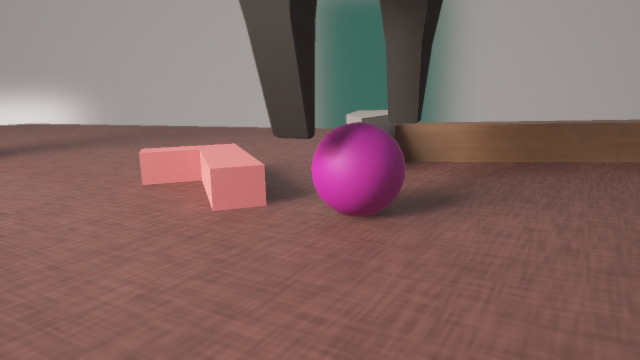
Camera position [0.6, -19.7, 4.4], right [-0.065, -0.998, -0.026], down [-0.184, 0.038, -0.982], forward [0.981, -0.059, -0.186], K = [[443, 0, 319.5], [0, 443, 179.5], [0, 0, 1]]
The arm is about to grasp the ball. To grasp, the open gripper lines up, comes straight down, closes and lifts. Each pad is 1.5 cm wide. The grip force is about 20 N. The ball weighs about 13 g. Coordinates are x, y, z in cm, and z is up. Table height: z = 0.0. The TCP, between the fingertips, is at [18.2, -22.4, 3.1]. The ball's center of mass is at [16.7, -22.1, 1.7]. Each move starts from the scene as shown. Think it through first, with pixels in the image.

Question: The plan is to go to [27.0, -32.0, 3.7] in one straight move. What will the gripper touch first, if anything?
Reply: Path of the gripper's tip: [358, 129] to [495, 102]
Height above the table: 3.1 cm to 3.7 cm
After 1.6 cm, a finger hits the ball at [341, 131].
Answer: The ball

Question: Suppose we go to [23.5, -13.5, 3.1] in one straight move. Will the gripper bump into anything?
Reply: Path of the gripper's tip: [358, 129] to [168, 127]
Height above the table: 3.1 cm to 3.1 cm
Nothing is in the way.
Answer: No.

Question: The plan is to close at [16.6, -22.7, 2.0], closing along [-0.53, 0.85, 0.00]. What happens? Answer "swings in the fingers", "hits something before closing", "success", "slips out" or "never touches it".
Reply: Open fingertips: [285, 173] and [443, 151]
Their height above the table: 2.0 cm
Way in: clear.
The fingers overlap it by 1.4 cm from their tips.
Width at the pads: 3.3 cm
Once gripped, the pads press on it about 10° from head-on.
Weight: about 13 g
Center of mass: [358, 169], 0.4 cm horizontally from the middle of where it's gripped
The pads can hold that.
Answer: success

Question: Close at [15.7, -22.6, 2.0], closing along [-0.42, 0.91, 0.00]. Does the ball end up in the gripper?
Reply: Open fingertips: [273, 177] and [457, 155]
Their height above the table: 2.0 cm
Way in: clear.
The fingers overlap it by 1.4 cm from their tips.
Width at the pads: 3.1 cm
Once gripped, the pads press on it about 15° from head-on.
Weight: about 13 g
Center of mass: [358, 169], 1.0 cm horizontally from the middle of where it's gripped
The pads can hold that.
Answer: Yes.

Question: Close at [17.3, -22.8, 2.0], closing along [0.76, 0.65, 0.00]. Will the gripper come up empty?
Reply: Open fingertips: [305, 152] and [467, 169]
Their height above the table: 2.0 cm
Way in: clear.
The fingers overlap it by 1.5 cm from their tips.
Width at the pads: 3.2 cm
Once gripped, the pads press on it about 15° from head-on.
Weight: about 13 g
Center of mass: [358, 169], 0.9 cm horizontally from the middle of where it's gripped
The pads can hold that.
Answer: No.

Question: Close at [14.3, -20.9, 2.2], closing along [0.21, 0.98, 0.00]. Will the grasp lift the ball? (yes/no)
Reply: Open fingertips: [214, 166] and [460, 166]
Their height above the table: 2.2 cm
Way in: clear.
Between the pads: nothing. They close 0.2 cm to the side of it.
Answer: no

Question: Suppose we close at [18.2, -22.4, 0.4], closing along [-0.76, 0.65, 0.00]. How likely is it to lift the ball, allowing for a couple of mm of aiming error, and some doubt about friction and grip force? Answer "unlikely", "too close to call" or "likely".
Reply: Open fingertips: [299, 216] and [402, 180]
Their height above the table: 0.4 cm
Way in: clear.
The fingers overlap it by 3.1 cm from their tips.
Width at the pads: 3.3 cm
Once gripped, the pads press on it head-on.
Weight: about 13 g
Center of mass: [358, 169], 0.8 cm horizontally from the middle of where it's gripped
The pads can hold that.
Answer: likely
